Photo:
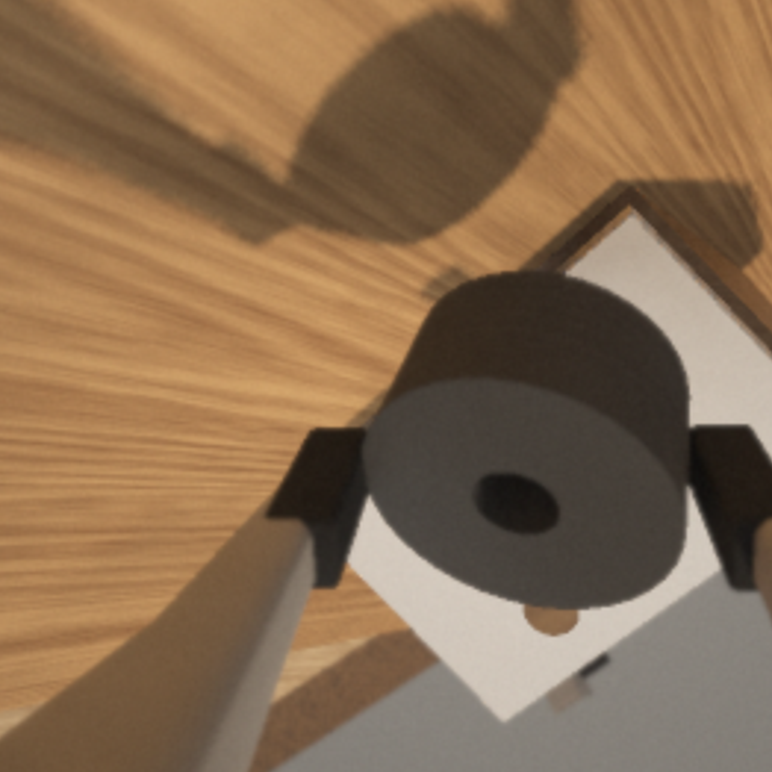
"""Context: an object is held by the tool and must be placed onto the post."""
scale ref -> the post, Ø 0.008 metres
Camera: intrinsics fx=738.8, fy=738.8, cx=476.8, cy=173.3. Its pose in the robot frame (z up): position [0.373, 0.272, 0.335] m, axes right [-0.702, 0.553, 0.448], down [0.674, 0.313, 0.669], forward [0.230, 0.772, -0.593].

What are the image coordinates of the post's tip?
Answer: [551, 610]
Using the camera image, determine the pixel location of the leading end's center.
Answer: [546, 382]
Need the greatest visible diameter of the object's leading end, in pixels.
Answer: 281 px
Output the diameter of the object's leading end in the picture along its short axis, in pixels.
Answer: 200 px
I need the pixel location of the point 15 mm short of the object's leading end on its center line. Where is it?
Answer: [521, 481]
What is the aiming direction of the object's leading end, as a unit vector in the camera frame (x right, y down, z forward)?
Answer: [0.26, -0.47, 0.84]
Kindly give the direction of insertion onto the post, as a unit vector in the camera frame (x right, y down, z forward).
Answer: [0.16, -0.17, 0.97]
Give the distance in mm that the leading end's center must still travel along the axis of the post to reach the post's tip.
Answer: 5.9 mm
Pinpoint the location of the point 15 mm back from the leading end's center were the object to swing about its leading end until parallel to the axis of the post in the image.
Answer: [537, 445]
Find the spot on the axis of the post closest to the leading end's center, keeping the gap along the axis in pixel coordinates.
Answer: [548, 643]
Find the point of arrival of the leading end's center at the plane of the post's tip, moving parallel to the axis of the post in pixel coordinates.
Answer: [549, 362]
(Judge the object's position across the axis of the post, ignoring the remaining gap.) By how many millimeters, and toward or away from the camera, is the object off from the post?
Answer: 36.8 mm toward the camera.
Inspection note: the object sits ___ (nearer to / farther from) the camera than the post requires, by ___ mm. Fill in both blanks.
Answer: Nearer to, 36.8 mm
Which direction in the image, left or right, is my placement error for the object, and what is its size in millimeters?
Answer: Left, 3.6 mm
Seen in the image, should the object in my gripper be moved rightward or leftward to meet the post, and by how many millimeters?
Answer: Rightward, 3.6 mm
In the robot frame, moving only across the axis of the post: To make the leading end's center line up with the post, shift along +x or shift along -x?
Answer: +x
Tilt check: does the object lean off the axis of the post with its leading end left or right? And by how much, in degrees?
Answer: right, 5°
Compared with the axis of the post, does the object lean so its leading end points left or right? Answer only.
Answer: right
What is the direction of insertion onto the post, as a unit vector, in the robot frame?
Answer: [0.00, 0.78, -0.62]
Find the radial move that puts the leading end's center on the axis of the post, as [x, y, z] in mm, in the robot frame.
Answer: [25.4, 16.7, 21.1]
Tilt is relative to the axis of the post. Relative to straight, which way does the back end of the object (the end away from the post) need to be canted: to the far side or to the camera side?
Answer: Camera side
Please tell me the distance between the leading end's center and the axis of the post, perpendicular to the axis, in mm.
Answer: 37.0 mm
